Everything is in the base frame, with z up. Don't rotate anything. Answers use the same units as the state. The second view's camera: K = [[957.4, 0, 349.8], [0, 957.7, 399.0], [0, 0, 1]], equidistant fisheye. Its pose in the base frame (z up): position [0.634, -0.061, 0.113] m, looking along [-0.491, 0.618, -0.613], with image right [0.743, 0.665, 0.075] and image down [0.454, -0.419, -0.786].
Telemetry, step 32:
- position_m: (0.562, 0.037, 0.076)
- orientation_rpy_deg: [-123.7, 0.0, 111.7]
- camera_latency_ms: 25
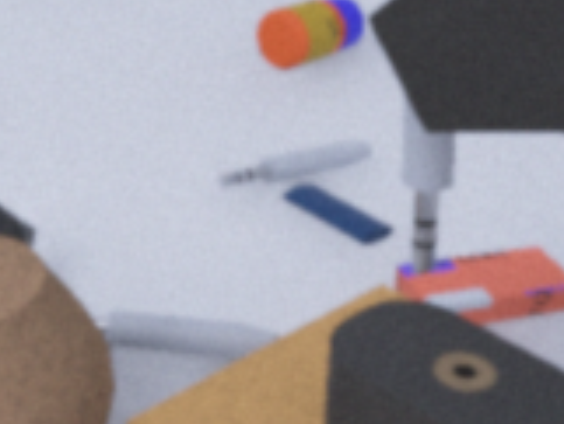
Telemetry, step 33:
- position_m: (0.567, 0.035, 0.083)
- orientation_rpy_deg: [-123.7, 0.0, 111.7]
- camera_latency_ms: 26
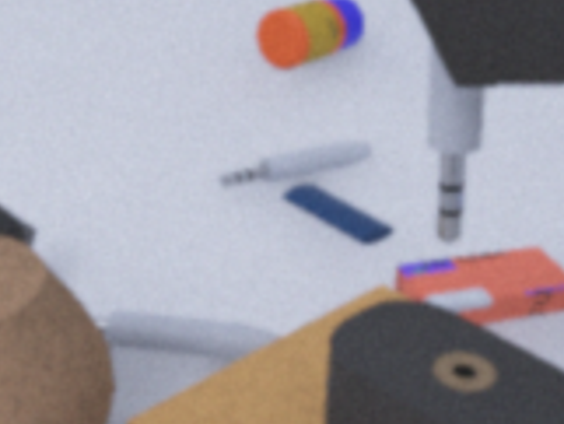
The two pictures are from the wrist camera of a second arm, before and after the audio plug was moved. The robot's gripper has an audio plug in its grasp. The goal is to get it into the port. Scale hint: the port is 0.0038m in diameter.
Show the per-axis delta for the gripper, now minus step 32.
(0.005, -0.002, 0.007)

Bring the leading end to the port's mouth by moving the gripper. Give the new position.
(0.573, 0.036, 0.063)
